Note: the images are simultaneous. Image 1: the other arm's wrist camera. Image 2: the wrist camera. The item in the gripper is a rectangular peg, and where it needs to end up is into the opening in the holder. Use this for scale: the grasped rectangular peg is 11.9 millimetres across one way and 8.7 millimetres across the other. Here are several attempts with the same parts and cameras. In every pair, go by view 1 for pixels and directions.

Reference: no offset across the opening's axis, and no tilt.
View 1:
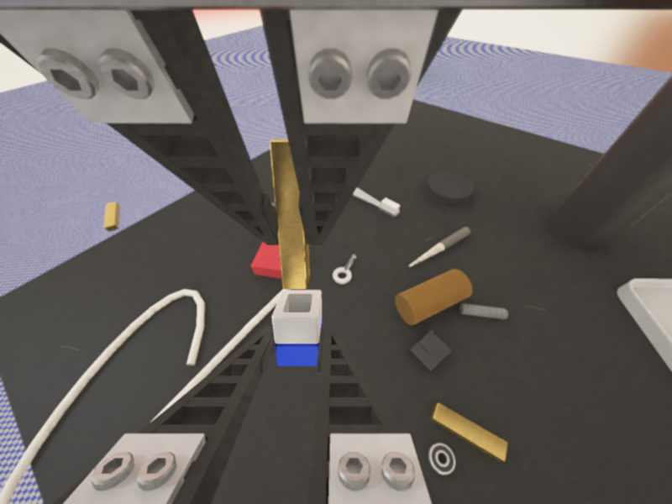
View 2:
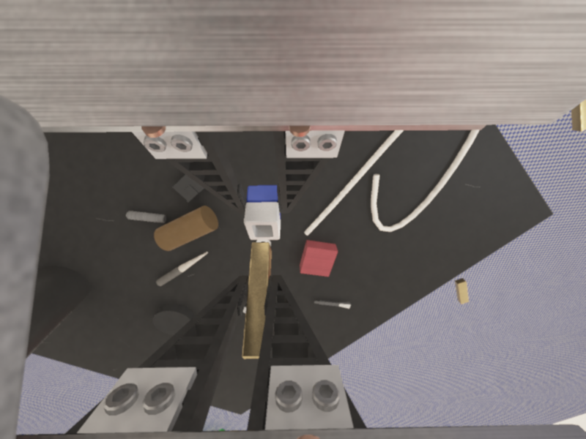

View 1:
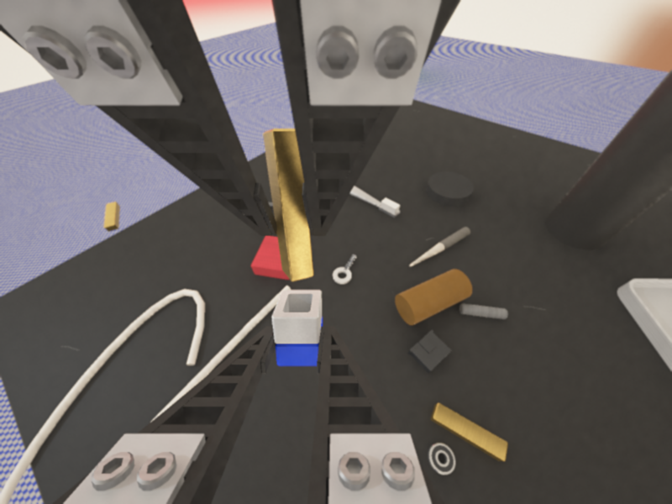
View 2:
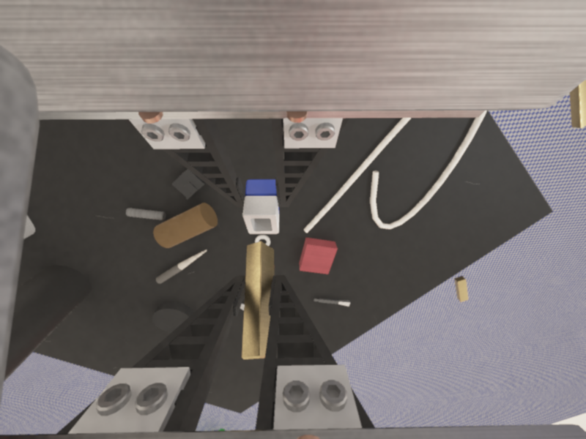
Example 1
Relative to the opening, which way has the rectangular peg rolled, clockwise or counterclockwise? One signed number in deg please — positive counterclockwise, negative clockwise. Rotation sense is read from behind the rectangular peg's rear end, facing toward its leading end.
28

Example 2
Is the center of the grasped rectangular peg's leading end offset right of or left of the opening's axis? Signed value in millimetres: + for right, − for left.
0
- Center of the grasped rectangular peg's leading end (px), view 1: x=297, y=273
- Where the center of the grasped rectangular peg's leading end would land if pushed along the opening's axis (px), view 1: x=299, y=300

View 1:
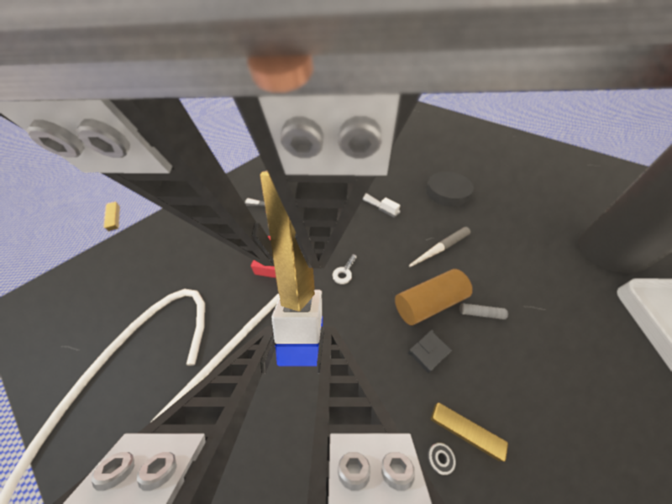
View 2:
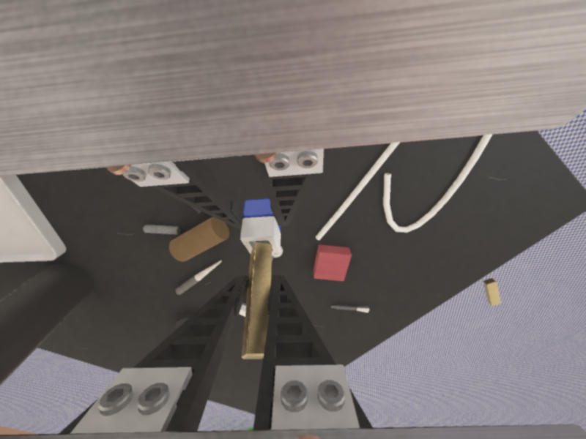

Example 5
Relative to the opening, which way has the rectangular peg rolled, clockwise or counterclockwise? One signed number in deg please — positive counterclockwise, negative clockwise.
-25

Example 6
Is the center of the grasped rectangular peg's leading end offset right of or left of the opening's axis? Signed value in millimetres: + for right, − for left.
0
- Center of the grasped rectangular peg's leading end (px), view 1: x=298, y=301
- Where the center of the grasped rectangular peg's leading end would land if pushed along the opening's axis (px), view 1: x=298, y=302

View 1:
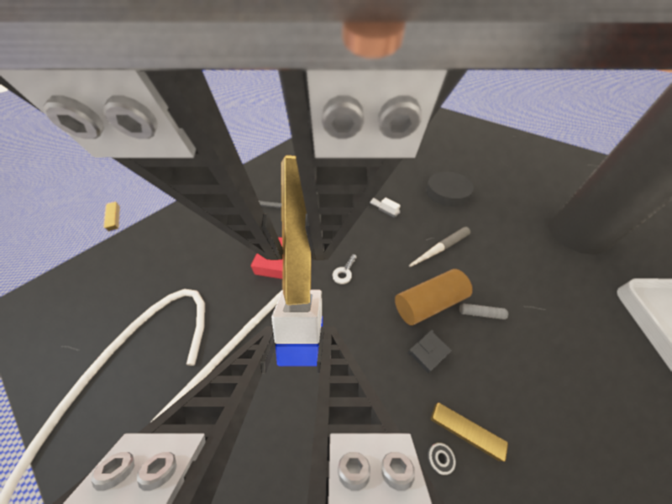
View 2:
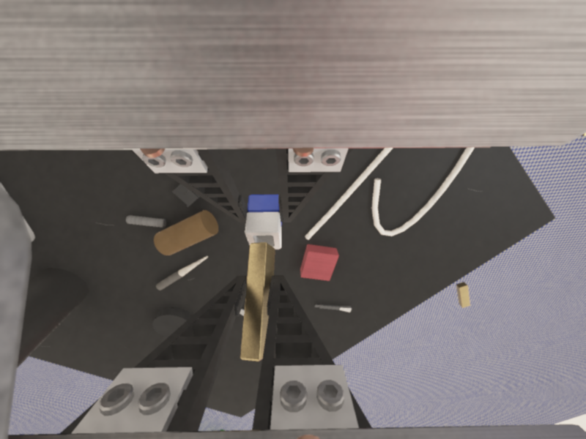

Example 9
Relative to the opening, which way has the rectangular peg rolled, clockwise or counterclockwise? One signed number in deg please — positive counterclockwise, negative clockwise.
16

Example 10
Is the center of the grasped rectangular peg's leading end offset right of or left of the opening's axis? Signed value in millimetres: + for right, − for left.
-1
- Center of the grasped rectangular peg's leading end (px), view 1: x=296, y=299
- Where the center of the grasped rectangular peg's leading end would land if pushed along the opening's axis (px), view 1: x=296, y=308

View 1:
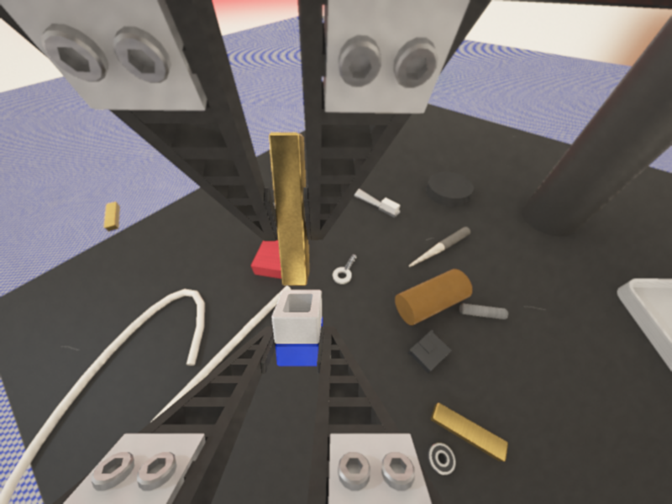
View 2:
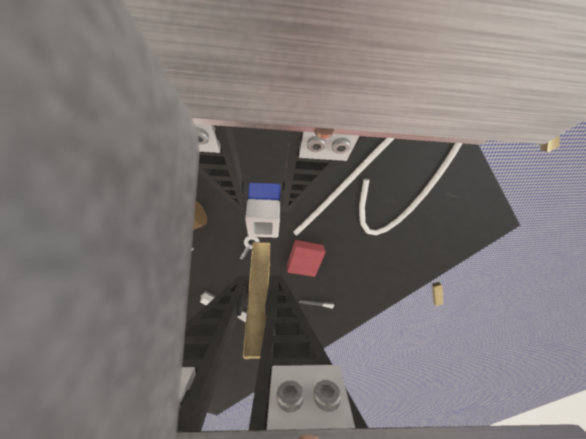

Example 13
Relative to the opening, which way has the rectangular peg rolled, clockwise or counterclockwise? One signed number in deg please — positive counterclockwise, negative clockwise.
0

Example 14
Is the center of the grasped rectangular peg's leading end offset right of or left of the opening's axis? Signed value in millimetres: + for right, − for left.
0
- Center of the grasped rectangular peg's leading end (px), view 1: x=296, y=278
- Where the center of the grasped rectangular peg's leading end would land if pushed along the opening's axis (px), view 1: x=298, y=302

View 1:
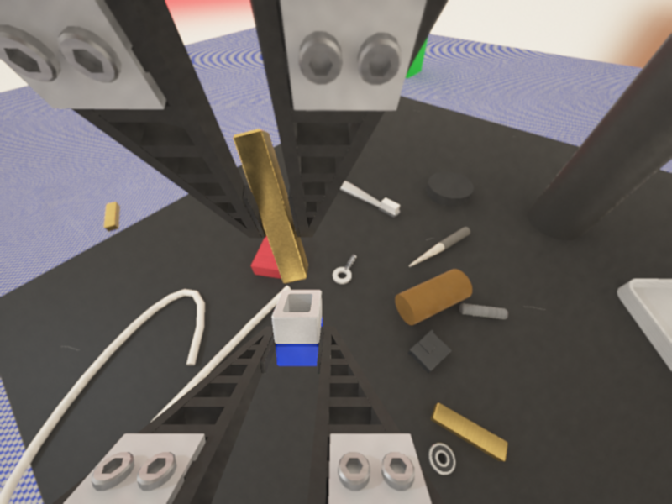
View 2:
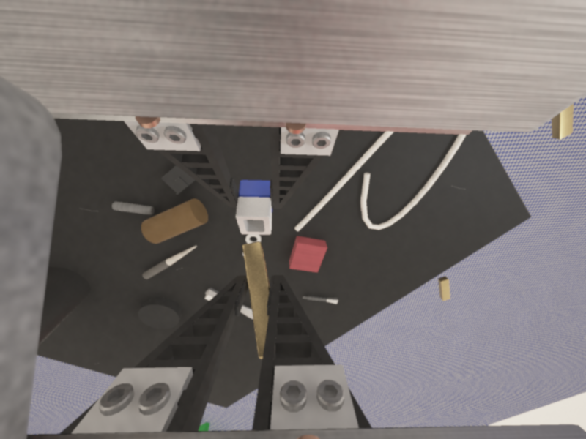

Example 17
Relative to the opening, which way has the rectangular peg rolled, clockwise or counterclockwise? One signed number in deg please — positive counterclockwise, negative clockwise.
3

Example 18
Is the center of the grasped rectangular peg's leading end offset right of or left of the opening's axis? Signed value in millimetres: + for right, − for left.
0
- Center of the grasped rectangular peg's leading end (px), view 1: x=296, y=274
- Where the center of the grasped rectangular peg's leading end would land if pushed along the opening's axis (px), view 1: x=298, y=301
